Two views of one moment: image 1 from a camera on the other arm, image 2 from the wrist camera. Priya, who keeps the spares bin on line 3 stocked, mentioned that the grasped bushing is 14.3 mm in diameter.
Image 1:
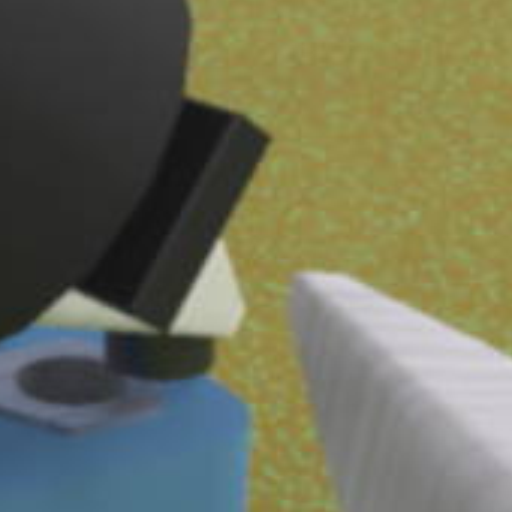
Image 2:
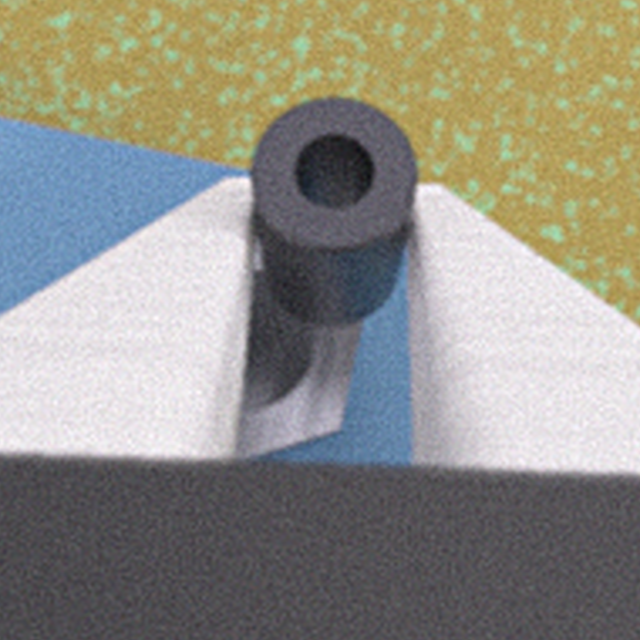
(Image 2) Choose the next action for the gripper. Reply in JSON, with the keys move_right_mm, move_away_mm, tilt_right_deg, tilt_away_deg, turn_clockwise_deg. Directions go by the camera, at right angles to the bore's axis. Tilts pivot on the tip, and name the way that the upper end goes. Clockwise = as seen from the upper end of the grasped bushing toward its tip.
{"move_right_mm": -9.5, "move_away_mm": -6.3, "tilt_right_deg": 0, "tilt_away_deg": 0, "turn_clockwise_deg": 0}
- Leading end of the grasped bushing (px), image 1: (158, 357)
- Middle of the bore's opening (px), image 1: (70, 380)
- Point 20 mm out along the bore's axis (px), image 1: (72, 239)
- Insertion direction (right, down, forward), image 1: [0.04, 0.94, 0.34]
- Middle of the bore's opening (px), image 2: (241, 338)
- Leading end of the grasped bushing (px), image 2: (331, 258)
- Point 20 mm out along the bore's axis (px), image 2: (230, 277)
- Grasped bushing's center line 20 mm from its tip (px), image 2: (333, 185)
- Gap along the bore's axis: 4.4 mm
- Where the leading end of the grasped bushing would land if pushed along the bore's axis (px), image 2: (330, 272)
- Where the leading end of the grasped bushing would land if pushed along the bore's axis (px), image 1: (157, 388)

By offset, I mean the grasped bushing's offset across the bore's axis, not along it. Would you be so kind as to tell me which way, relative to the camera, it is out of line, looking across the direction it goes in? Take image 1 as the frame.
Toward the camera
